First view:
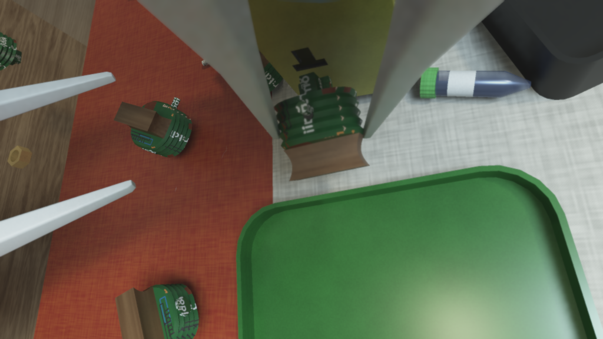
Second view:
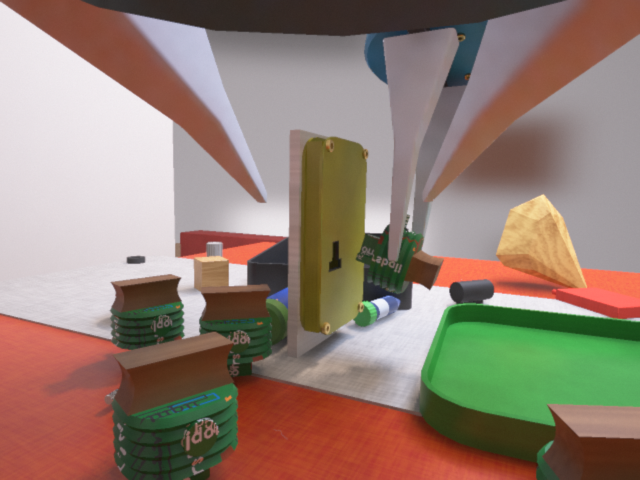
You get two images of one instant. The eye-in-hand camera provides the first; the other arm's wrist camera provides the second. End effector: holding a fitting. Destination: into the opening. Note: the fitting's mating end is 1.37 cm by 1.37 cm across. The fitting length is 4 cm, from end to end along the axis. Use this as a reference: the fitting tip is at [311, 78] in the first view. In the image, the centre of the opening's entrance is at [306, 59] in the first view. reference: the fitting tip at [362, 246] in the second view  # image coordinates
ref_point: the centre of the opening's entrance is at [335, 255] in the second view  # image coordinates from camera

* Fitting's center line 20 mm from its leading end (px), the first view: [320, 125]
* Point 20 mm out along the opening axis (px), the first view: [305, 100]
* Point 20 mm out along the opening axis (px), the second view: [371, 259]
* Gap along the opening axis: 13.2 mm
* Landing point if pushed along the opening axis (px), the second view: [339, 244]
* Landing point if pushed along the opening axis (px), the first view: [311, 49]
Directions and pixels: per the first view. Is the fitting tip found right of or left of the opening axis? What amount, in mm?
2.2 mm right
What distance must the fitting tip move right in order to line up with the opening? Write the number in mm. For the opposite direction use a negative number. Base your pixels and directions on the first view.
-2.2
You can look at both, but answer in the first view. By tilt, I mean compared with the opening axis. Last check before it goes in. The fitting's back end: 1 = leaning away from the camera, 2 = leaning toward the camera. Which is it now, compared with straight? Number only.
1
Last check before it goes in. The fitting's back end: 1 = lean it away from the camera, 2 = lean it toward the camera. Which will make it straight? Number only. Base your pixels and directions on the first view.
2
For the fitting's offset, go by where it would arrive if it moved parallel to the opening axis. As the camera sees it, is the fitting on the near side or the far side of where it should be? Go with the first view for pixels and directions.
the near side
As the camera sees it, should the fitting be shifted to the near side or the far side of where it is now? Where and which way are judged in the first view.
the far side
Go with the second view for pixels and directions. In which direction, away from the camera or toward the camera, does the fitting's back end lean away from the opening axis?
Away
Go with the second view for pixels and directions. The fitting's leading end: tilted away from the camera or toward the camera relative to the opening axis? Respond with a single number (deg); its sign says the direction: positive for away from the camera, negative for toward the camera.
-9
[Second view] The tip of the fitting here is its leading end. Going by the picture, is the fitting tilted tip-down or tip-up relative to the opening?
tip-up
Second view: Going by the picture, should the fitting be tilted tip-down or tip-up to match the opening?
tip-down
